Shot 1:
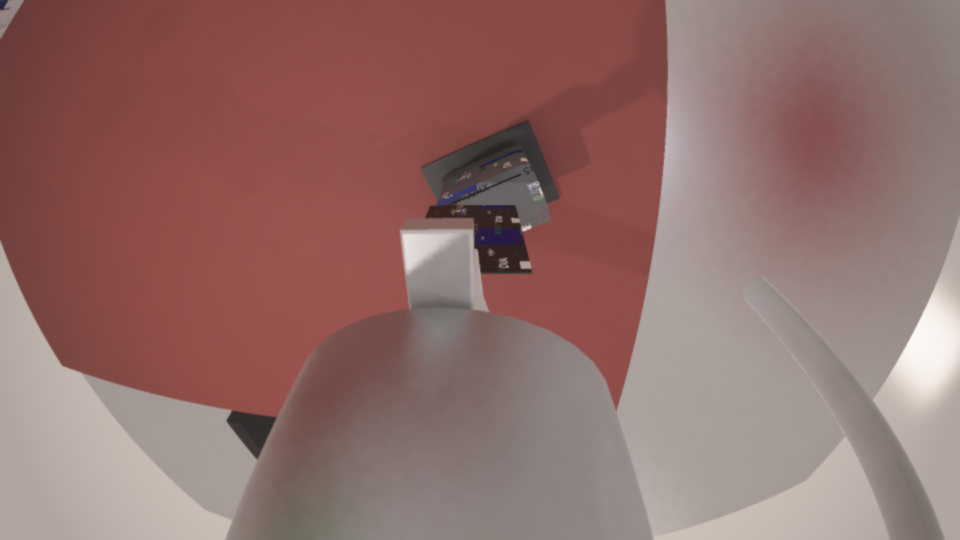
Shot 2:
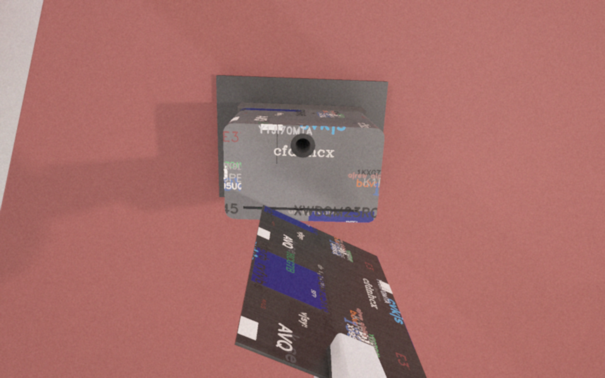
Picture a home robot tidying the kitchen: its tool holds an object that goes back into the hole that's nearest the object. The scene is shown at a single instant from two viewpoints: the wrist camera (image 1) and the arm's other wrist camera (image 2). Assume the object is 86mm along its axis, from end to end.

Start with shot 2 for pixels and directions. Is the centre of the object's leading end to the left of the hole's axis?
No
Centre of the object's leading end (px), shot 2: x=321, y=231
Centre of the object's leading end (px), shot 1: x=472, y=205
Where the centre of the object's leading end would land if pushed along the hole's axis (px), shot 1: x=473, y=193
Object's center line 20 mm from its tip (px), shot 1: x=471, y=216
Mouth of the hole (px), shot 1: x=484, y=189
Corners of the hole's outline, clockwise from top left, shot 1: x=450, y=203, x=519, y=173, x=520, y=175, x=451, y=205
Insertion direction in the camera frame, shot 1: [0.01, -0.49, 0.87]
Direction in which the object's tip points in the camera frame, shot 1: [0.01, -0.49, 0.87]

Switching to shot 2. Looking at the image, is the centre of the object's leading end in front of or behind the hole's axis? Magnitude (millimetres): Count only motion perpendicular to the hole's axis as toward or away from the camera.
Behind, 1 mm

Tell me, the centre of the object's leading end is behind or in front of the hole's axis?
Behind
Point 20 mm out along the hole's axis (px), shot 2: x=301, y=225

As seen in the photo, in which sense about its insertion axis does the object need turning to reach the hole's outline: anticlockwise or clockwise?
anticlockwise

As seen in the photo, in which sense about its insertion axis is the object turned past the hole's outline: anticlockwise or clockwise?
clockwise
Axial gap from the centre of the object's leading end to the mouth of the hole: 25 mm
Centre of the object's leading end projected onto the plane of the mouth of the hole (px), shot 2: x=317, y=210
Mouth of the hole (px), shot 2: x=300, y=209
